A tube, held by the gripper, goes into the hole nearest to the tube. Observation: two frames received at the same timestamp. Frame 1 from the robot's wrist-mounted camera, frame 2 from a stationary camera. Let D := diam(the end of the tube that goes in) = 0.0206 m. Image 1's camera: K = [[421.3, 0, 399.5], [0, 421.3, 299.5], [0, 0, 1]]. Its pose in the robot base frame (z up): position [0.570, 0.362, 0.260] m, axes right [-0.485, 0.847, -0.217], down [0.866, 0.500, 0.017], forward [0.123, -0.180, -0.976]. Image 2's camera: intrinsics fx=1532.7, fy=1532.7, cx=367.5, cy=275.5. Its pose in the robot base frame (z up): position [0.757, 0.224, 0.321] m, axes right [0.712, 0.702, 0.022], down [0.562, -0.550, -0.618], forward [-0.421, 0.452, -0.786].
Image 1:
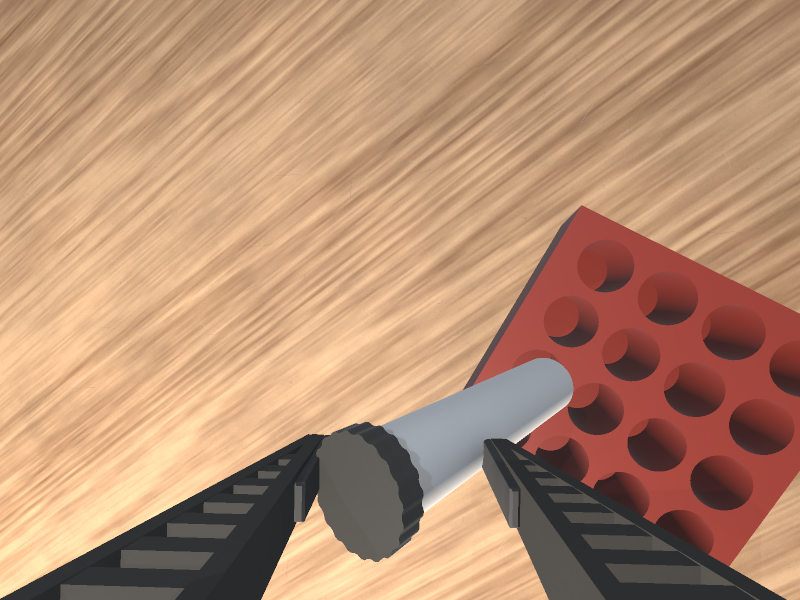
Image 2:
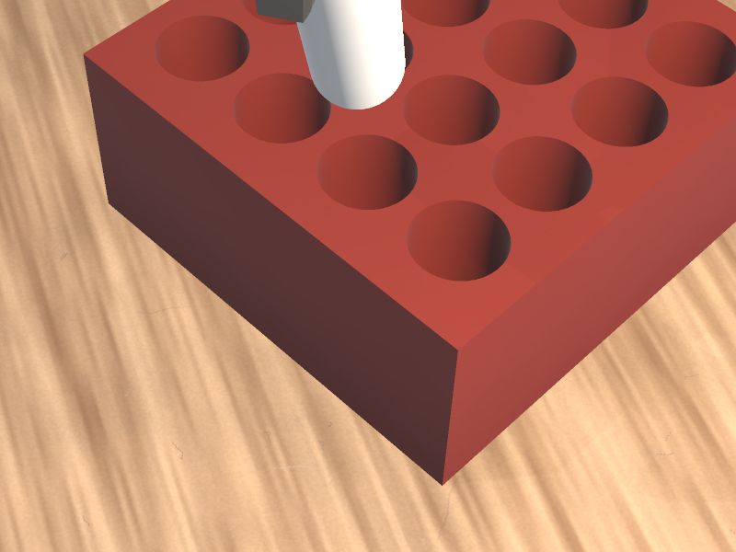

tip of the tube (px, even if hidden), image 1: (546, 383)
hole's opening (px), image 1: (537, 375)
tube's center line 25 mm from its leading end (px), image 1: (519, 399)
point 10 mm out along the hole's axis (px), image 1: (539, 379)
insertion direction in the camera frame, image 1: [0.22, -0.02, 0.98]
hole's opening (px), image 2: (367, 171)
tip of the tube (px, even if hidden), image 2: (357, 65)
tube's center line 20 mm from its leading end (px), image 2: (352, 33)
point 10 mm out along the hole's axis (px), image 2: (368, 141)
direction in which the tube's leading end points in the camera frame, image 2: [0.05, 0.19, 0.98]
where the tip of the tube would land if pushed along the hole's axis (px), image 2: (355, 168)
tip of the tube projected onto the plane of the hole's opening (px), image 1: (537, 368)
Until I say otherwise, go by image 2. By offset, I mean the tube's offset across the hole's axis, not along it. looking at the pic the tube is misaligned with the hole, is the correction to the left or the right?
to the right
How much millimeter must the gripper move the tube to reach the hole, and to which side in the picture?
3 mm to the right
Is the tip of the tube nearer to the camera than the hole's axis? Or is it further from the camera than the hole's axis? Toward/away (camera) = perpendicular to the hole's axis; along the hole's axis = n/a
further
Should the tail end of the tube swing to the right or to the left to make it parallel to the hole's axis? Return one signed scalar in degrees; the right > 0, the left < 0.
3
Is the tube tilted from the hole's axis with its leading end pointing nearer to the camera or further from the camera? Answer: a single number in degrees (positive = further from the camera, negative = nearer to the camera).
27
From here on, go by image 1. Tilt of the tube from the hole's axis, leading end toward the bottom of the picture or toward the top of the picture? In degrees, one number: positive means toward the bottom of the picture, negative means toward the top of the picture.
-3
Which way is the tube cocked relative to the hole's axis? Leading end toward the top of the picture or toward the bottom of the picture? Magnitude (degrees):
up, 3°
